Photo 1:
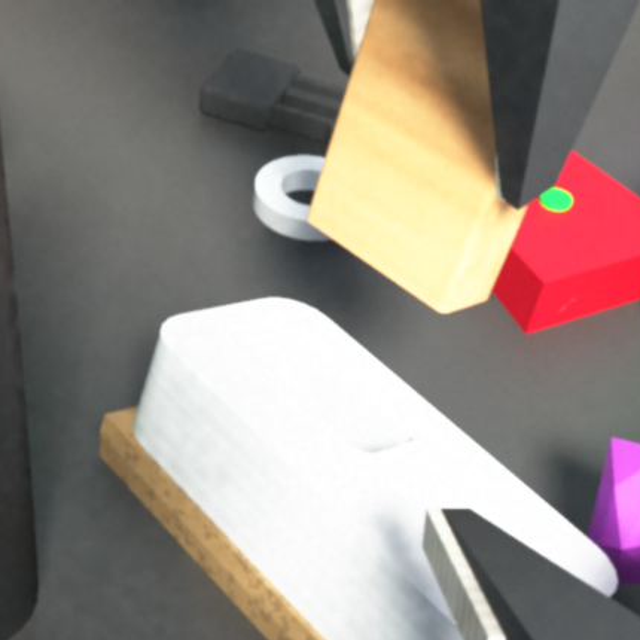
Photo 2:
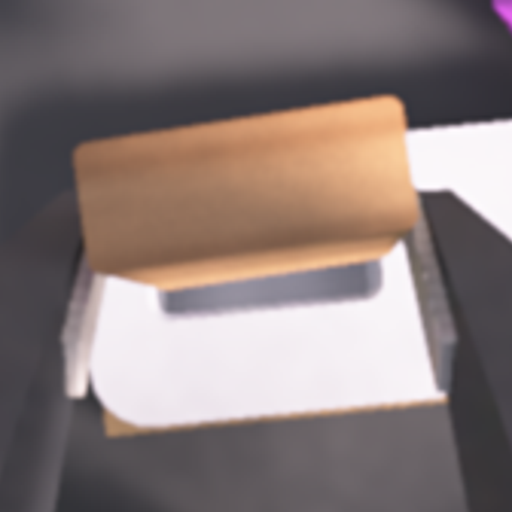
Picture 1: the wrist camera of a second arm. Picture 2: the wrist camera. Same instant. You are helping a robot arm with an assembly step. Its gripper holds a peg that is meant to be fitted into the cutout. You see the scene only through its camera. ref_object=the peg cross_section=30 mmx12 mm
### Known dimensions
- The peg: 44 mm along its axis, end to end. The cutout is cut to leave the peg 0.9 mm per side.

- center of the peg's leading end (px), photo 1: [395, 257]
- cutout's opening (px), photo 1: [329, 387]
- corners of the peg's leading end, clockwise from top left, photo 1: [303, 218], [352, 207], [490, 298], [442, 314]
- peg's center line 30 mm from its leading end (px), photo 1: [465, 68]
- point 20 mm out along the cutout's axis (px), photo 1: [372, 286]
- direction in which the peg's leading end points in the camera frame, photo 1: [-0.21, 0.73, 0.65]
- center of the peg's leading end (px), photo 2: [267, 225]
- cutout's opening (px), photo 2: [263, 256]
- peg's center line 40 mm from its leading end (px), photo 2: [247, 191]
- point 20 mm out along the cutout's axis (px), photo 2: [260, 241]
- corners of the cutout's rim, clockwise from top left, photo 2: [148, 219], [368, 197], [379, 293], [156, 315]
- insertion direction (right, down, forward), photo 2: [0.01, 0.12, 0.99]
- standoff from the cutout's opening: 26 mm
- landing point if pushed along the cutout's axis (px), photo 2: [269, 247]
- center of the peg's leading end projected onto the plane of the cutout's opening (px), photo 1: [338, 389]

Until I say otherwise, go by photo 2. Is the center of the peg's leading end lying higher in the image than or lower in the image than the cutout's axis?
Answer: higher

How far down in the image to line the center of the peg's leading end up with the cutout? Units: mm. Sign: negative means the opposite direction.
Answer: +1

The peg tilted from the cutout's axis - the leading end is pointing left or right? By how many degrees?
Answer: right, 1.9°

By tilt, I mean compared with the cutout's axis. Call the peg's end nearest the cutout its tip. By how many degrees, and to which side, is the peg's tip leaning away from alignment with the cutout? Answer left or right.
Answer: 1.9 degrees, right

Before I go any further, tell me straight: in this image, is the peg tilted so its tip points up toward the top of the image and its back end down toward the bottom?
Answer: Yes

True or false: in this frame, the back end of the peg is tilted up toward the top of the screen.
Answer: False

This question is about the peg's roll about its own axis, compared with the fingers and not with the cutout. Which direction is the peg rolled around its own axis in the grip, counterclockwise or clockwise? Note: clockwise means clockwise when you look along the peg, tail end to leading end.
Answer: counterclockwise

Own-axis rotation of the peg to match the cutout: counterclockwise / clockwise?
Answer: clockwise

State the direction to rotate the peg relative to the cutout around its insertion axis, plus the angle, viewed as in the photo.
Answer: clockwise, 2.6°
